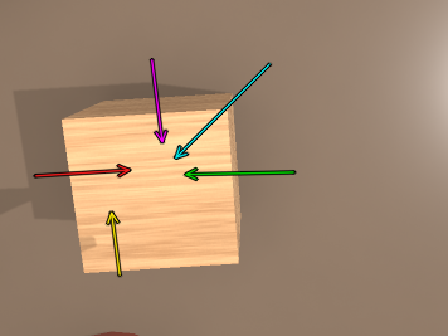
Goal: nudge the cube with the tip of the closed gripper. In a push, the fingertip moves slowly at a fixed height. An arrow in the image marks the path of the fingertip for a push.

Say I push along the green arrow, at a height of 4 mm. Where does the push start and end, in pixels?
From [293, 172] to [186, 174]

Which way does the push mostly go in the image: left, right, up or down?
left

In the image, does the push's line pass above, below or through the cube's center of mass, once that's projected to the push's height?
Below it

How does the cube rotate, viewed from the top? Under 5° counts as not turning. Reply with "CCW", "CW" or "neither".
CW
